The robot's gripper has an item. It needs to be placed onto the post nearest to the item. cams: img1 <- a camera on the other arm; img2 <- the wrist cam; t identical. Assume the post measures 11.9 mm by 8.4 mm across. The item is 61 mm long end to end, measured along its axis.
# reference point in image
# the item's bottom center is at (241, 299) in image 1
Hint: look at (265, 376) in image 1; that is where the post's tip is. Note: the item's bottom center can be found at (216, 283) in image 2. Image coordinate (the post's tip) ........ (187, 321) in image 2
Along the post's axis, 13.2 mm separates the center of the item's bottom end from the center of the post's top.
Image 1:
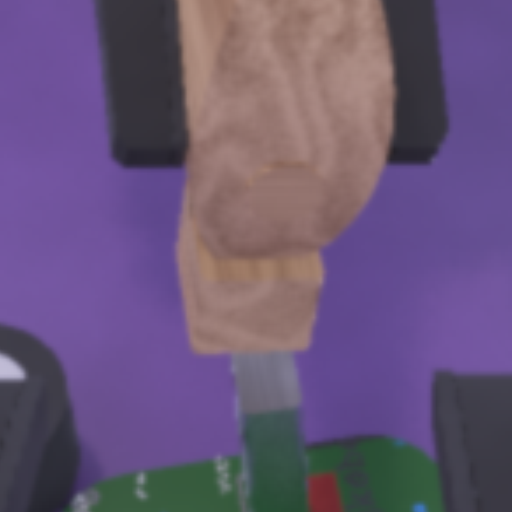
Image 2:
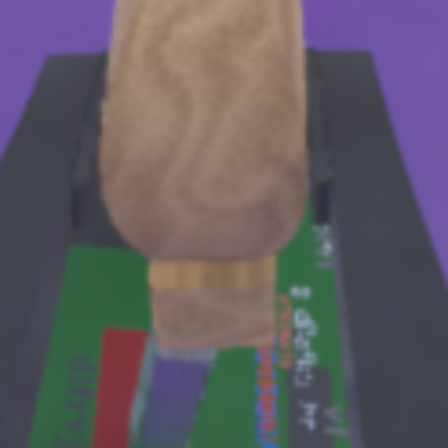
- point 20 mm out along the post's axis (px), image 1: (256, 275)
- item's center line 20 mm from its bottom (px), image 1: (259, 187)
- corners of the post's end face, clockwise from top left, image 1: (229, 348), (289, 338), (303, 405), (241, 416)
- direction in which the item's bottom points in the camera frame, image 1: [-0.15, 0.76, 0.63]
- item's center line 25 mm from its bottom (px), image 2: (210, 164)
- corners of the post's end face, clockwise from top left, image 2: (159, 281), (217, 286), (215, 362), (155, 357)
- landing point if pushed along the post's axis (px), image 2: (201, 338)
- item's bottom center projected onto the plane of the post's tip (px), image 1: (248, 365)
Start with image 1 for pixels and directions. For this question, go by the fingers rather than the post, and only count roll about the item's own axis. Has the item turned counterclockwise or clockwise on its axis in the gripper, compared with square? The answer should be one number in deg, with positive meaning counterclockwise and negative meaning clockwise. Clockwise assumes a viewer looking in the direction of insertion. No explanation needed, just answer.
0
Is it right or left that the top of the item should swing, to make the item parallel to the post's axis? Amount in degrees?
11 deg left
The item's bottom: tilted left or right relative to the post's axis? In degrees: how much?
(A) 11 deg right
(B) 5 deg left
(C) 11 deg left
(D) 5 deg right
C
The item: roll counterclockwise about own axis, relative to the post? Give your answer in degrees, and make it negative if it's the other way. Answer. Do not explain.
0
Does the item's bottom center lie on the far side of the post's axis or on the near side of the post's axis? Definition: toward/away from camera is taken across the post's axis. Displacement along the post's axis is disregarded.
far side
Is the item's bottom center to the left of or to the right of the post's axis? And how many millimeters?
2.2 mm left
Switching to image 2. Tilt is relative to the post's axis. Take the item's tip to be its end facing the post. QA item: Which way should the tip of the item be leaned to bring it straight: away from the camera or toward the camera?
The tip should be leaned 2° toward the camera.
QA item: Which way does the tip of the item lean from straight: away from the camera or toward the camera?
The tip leans 2° away from the camera.
